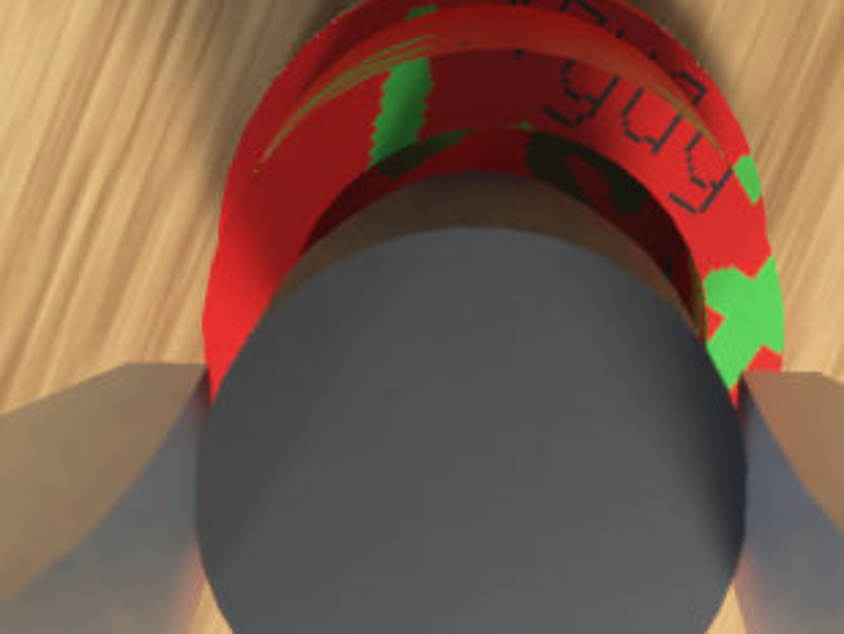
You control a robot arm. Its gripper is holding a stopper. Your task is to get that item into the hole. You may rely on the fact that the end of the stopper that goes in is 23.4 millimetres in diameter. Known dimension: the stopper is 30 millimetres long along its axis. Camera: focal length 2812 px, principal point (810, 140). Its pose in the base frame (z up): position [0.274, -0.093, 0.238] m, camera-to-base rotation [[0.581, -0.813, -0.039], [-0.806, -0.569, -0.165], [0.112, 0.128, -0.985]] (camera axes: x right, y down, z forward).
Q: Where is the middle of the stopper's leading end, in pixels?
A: (478, 343)
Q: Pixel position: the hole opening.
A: (496, 336)
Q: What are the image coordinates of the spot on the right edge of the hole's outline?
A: (707, 332)
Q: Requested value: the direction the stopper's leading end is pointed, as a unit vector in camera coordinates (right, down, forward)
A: [-0.11, -0.16, 0.98]
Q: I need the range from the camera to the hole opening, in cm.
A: 15.8 cm
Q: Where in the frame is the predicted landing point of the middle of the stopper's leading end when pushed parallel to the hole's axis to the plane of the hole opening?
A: (478, 336)
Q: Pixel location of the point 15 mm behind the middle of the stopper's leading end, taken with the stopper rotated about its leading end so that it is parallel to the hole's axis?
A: (476, 402)
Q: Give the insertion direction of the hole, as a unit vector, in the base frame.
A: [0.00, 0.00, -1.00]
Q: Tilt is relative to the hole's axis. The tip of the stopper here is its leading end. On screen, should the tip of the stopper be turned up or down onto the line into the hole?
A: down
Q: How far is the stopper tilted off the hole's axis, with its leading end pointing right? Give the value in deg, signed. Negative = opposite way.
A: 0
